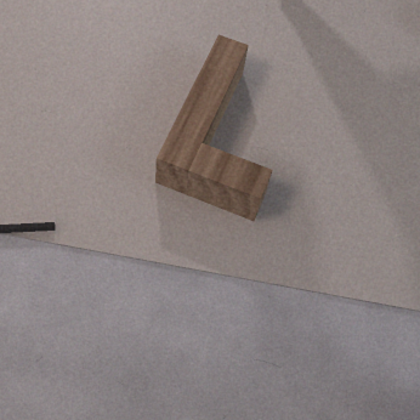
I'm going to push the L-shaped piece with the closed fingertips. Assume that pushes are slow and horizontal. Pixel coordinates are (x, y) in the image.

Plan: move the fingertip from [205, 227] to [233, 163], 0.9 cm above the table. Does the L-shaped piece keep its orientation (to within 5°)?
No.
